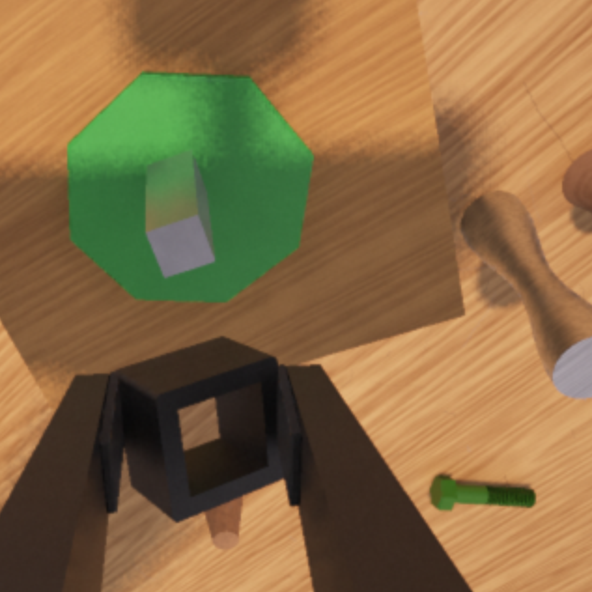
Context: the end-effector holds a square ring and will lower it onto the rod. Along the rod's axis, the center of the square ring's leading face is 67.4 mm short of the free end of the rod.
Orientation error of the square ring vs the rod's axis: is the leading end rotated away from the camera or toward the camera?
away
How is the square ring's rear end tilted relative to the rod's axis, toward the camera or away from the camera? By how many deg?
18° toward
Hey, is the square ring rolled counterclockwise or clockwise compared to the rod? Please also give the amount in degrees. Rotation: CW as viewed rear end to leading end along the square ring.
17° clockwise
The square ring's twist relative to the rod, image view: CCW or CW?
CW
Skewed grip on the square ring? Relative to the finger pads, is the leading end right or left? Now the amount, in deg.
30° left
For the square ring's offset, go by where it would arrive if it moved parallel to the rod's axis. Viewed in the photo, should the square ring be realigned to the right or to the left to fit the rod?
Right
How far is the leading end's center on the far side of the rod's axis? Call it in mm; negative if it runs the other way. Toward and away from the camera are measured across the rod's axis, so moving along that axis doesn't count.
-8
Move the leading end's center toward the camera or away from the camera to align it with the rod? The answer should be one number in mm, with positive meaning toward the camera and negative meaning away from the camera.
-8
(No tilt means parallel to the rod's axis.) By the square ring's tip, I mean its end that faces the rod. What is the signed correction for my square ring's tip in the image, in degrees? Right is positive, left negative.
29°
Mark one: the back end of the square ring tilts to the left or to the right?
right
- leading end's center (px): (178, 411)
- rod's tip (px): (180, 247)
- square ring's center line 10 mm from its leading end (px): (213, 432)
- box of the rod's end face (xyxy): [145, 214, 215, 277]
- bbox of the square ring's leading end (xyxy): [110, 334, 237, 489]
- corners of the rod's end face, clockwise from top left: (145, 232), (198, 214), (215, 261), (164, 277)
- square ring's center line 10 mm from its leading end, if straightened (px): (179, 456)
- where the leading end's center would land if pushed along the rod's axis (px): (170, 212)
